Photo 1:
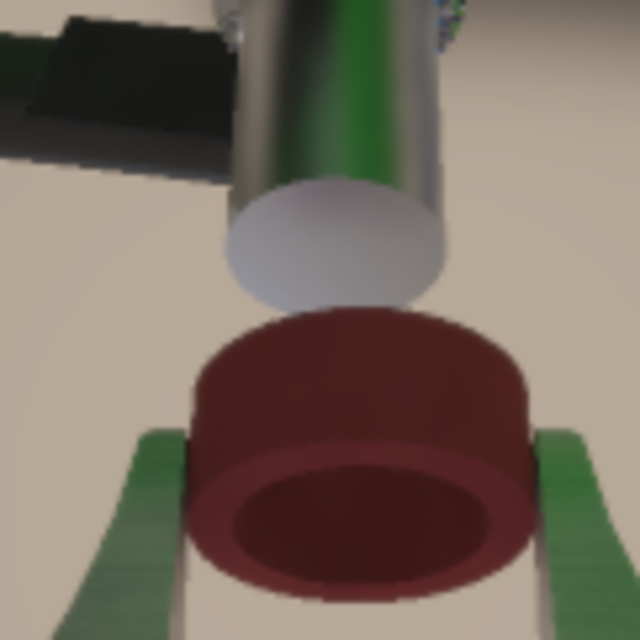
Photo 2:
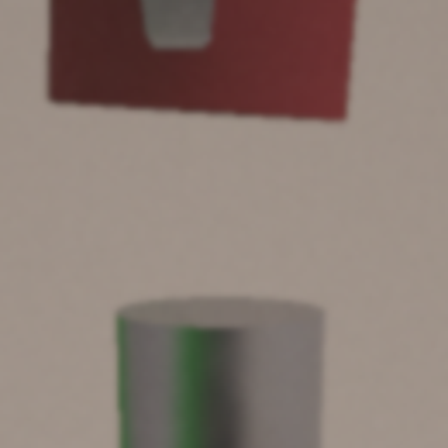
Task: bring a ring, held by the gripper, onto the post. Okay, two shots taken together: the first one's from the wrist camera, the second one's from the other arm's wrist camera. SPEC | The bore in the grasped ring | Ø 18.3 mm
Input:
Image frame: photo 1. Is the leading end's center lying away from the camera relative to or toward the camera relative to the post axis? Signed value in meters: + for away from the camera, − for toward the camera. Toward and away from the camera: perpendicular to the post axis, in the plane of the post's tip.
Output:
-0.002
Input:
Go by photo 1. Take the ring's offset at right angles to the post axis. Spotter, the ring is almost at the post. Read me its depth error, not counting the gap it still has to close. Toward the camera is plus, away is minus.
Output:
+2 mm
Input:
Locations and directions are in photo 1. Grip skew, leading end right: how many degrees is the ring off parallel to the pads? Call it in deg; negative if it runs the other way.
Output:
0
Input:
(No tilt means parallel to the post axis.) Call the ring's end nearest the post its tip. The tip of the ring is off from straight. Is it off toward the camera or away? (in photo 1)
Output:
toward
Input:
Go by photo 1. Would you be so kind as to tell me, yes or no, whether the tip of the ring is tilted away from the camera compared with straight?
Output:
No
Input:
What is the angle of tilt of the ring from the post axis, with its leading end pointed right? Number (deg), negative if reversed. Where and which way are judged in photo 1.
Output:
0
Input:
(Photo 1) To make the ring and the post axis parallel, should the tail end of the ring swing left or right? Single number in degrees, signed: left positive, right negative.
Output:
0
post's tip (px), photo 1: (335, 253)
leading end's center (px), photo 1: (360, 400)
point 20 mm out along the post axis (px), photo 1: (334, 461)
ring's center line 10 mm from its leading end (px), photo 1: (361, 520)
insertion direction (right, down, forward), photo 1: [0.00, -0.85, 0.53]
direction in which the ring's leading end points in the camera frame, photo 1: [-0.01, -0.88, 0.47]
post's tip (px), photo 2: (220, 310)
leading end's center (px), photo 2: (197, 113)
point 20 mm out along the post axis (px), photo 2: (220, 59)
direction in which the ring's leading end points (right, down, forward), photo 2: [-0.06, 0.95, 0.31]
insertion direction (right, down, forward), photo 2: [0.00, 0.95, 0.32]
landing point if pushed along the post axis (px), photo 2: (198, 307)
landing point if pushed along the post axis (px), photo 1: (359, 237)
